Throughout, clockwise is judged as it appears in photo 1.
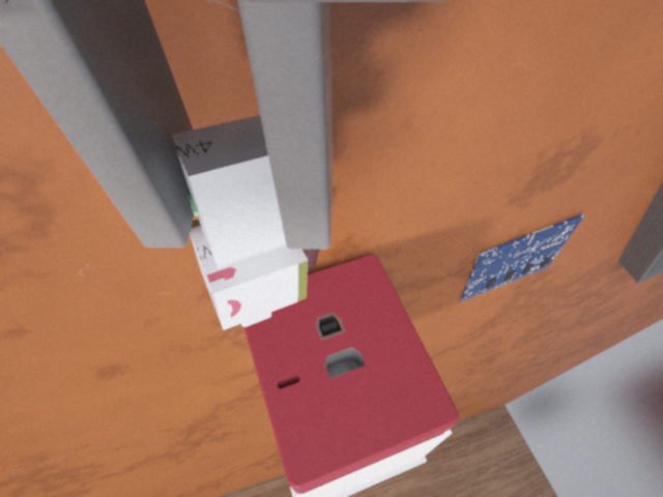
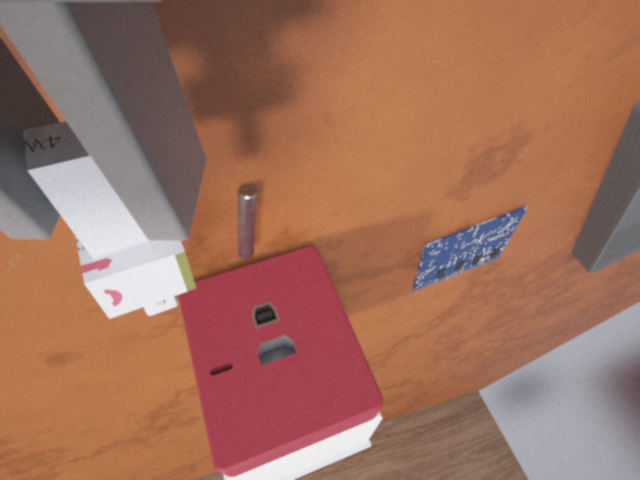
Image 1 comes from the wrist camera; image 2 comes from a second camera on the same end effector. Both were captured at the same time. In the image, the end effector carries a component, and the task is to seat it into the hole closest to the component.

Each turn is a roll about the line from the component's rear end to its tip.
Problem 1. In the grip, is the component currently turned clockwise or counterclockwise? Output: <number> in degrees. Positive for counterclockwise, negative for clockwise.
28
